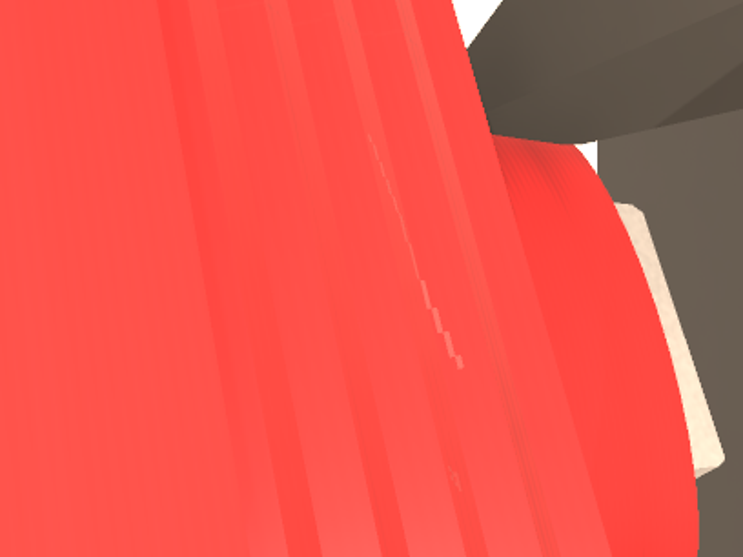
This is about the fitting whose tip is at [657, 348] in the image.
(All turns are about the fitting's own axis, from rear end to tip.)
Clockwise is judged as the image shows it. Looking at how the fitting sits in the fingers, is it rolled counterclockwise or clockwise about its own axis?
Counterclockwise

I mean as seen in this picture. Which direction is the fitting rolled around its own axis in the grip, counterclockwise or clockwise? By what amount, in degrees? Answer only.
Counterclockwise, 24°
